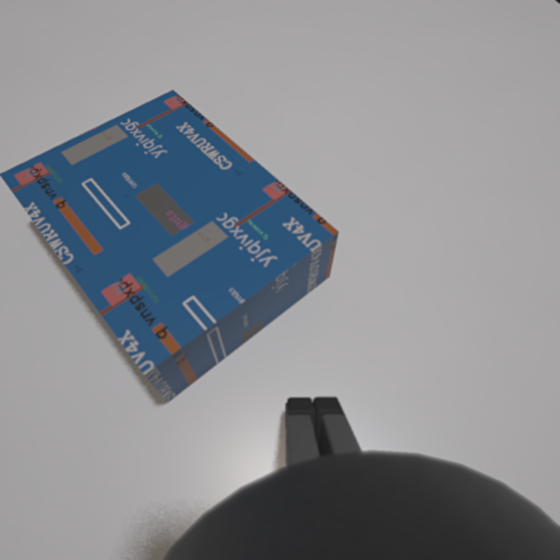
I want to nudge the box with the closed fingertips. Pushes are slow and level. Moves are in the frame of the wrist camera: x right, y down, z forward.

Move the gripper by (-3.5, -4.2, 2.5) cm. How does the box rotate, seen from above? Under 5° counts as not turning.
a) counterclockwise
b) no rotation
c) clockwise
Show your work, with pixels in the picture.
The push goes from (312, 432) to (223, 311).
In the picture, it goes mostly up.
The center of mass is at (170, 227). Projected to the push's height, it's at (174, 237).
The push's line passes through the center of mass.
Pushing up, through the center of mass, slides it with almost no turn.
Answer: b

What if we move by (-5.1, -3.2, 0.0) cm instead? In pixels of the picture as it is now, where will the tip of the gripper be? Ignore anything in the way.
(170, 344)

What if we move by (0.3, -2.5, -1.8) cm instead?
(325, 373)
